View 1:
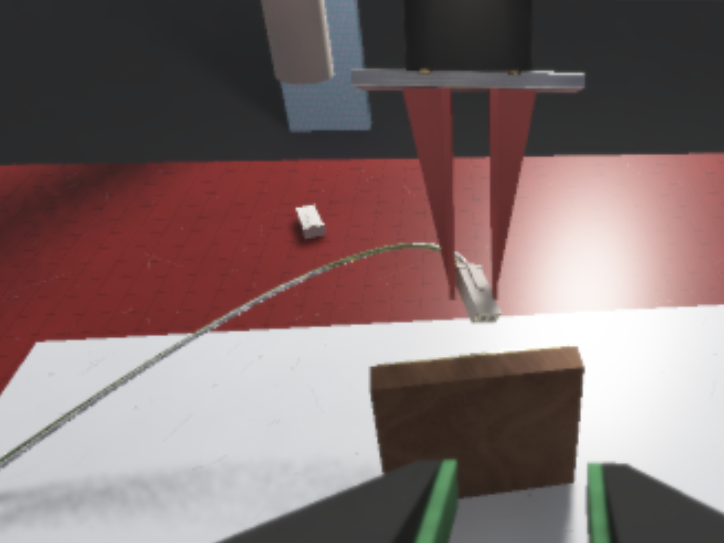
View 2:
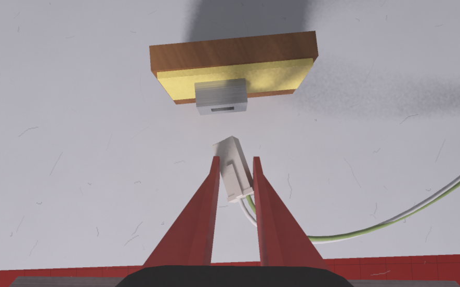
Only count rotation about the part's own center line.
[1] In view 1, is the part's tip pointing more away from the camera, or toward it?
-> Toward

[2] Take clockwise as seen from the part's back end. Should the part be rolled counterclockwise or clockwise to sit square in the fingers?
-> Clockwise

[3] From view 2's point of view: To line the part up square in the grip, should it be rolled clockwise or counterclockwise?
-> Clockwise
